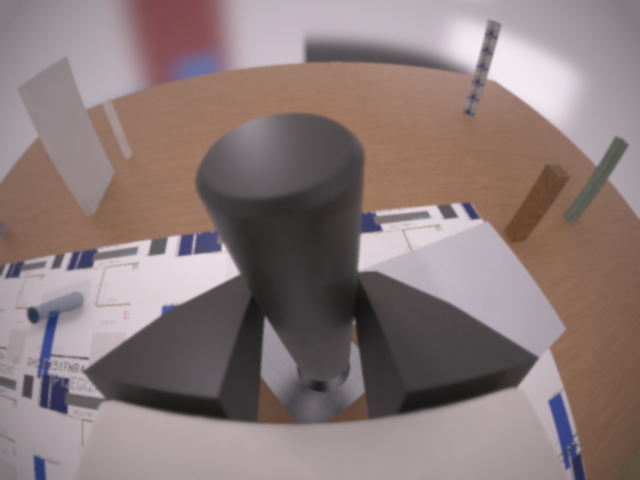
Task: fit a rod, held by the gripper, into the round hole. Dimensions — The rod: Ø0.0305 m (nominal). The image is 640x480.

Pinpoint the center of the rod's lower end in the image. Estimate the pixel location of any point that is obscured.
(322, 355)
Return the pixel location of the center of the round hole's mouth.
(323, 366)
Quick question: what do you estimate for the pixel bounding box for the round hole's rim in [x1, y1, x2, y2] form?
[296, 341, 350, 392]
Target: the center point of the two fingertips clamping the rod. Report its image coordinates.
(308, 291)
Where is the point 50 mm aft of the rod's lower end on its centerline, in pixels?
(315, 324)
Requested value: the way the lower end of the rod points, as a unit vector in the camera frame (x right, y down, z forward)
[0.07, 0.62, 0.78]
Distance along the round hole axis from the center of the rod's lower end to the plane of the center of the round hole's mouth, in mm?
Can't tell exactly when looking along the axis: about 10 to 30 mm. A look from the side would help.
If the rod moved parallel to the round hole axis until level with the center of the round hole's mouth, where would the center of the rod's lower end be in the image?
(321, 364)
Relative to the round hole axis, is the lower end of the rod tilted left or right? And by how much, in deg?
Right, 5.3°
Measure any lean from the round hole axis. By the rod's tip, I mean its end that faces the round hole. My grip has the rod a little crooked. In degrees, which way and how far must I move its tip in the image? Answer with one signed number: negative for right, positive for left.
5.3°
